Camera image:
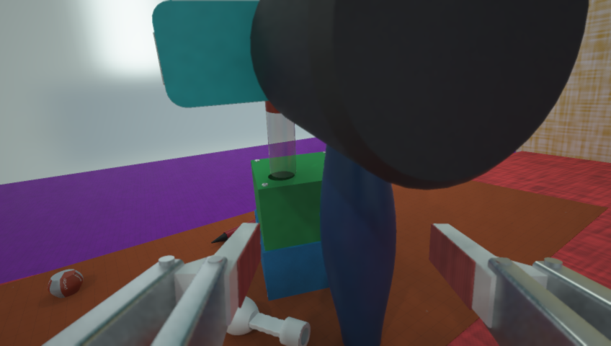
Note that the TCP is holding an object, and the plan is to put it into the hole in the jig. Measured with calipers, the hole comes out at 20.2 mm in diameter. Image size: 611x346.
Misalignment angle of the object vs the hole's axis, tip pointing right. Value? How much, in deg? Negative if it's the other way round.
-1.5

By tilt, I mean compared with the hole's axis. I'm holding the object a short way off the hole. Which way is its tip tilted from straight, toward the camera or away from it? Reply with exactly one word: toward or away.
away

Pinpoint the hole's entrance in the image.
(281, 175)

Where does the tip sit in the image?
(283, 172)

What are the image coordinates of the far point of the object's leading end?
(282, 167)

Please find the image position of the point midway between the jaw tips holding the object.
(274, 55)

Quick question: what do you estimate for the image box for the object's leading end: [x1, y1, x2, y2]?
[271, 167, 295, 178]

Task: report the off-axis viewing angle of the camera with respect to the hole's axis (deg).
69.9

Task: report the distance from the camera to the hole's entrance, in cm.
24.1 cm

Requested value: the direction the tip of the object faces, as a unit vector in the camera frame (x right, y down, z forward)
[0.01, 0.90, 0.44]

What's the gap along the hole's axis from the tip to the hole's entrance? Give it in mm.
2.0 mm

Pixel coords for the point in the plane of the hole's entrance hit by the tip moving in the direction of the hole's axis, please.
(283, 175)
